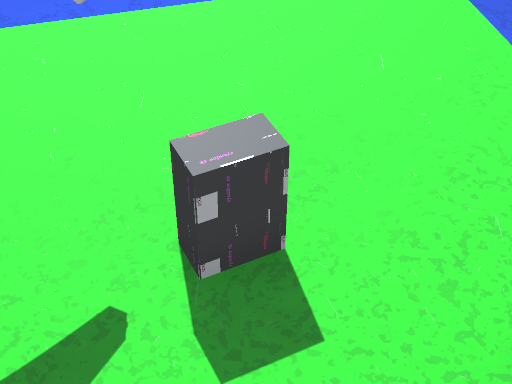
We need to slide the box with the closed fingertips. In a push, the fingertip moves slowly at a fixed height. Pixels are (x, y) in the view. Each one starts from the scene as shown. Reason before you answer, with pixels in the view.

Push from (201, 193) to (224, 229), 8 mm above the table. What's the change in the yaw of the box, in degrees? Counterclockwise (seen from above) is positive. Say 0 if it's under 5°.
Center of mass: (230, 197)
The line of the push goes through the center of mass.
That leaves almost no lever to turn it.
Answer: 0

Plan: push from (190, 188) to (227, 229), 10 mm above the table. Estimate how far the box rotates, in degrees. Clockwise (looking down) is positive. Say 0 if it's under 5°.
Center of mass: (230, 197)
Looking along the push, its line passes 1 mm left of the center of mass.
That leaves almost no lever to turn it.
Answer: 0
